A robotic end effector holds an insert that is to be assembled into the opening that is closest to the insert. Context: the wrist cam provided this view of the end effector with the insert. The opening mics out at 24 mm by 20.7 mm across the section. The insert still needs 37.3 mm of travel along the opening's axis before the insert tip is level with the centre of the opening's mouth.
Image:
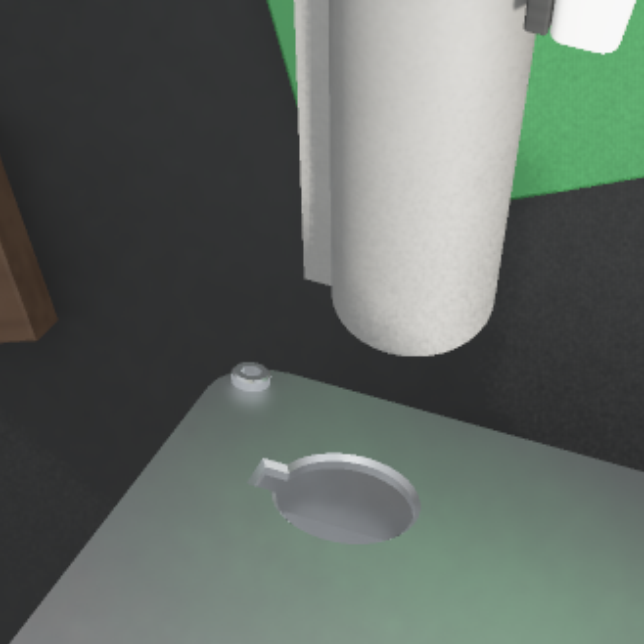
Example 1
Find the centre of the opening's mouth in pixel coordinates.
[346, 496]
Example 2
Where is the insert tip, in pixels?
[413, 291]
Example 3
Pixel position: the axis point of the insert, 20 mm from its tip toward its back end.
[422, 165]
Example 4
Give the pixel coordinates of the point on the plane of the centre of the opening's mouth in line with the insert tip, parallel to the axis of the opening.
[372, 528]
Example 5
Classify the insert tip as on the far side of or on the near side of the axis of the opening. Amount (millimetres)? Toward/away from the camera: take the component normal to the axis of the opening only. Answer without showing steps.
6.7 mm to the near side
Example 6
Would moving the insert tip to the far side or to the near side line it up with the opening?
Far side
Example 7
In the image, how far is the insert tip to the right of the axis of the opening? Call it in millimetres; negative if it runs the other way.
4.5
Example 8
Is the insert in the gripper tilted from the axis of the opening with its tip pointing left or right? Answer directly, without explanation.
Right
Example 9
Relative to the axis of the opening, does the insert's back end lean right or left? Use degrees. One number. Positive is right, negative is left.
-4
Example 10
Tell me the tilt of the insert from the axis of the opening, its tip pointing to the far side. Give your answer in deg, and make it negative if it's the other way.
22
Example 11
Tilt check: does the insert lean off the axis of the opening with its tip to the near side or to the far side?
Far side
